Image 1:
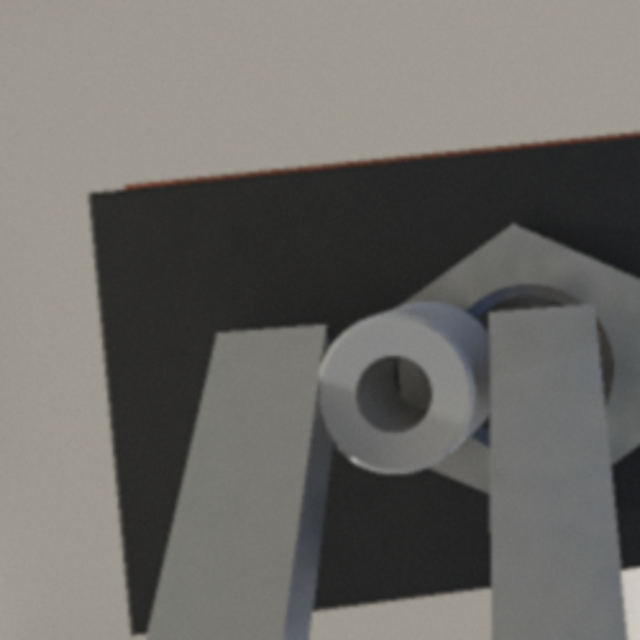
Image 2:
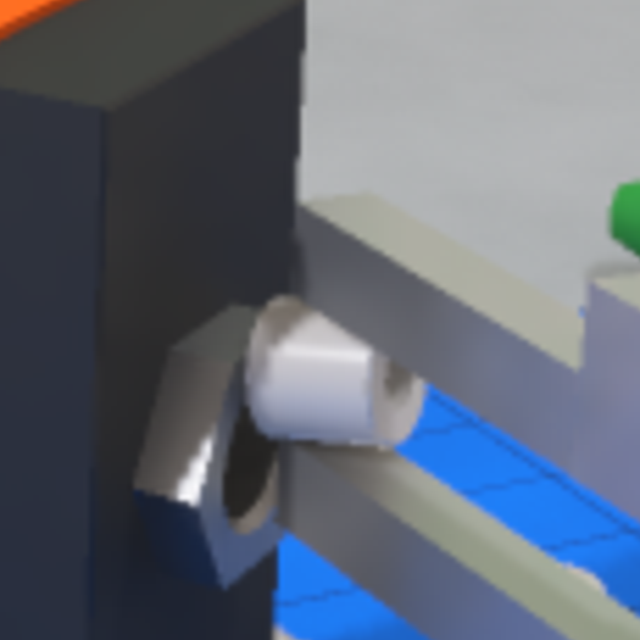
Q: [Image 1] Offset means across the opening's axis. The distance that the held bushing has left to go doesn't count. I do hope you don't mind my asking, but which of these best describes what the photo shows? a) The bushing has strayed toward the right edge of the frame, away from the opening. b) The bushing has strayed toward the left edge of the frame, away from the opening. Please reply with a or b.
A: b

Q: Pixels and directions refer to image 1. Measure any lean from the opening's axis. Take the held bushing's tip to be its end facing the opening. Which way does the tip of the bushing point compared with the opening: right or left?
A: Right
